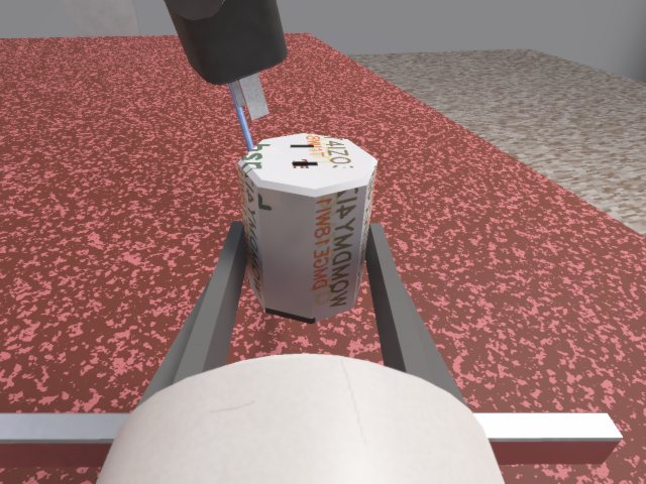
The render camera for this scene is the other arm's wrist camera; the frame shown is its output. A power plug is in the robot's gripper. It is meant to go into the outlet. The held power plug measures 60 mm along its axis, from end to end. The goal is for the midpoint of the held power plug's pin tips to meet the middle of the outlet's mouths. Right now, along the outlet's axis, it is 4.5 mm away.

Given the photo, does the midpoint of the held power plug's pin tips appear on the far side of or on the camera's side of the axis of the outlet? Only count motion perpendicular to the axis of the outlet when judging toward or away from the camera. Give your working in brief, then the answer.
Bottom at [253, 110], outlet at [303, 154]
Gap along the axis ≈ 4.5 mm
Pushed straight in, it lands at [254, 123]
Its miss has a component of 31.2 px away from the camera
Scale that way ≈ 1.19 px/mm
Offset = 31.2 / 1.19 = 26.2 mm
Answer: Far side
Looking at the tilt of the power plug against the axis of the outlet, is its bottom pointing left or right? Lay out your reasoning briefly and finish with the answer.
Bottom at [253, 110]
20 mm back along its center line: [234, 50]
If it were straight, that would be at [249, 46]
The difference has a component of 14.4 px left
At about 3.29 px/mm, that's 14.4 / 3.29 = 4.4 mm
Its back end leans asin(4.4 / 20) = 13° that way, so its bottom points right
Answer: Right
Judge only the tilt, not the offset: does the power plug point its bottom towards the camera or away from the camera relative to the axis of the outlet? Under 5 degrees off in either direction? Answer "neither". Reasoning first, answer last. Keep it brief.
If it were straight, the power plug would be seen about 72° from end-on
It's seen about 65° from end-on
Its back end leans 72 - 65 = 7° towards the camera, so its bottom points away from the camera
Answer: Away
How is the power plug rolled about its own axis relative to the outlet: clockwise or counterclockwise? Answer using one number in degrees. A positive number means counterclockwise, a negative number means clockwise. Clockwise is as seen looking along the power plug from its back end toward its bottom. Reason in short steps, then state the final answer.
Across its bottom, its midline runs from [244, 114] to [261, 107]
Matched to the outlet, that would run from [244, 112] to [262, 108]
So it's rolled about 22° counterclockwise
Answer: 22
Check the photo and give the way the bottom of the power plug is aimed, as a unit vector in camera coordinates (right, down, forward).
[0.17, 0.70, 0.70]
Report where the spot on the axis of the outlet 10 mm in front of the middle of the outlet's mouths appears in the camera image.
[303, 121]
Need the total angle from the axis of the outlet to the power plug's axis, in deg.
15 degrees
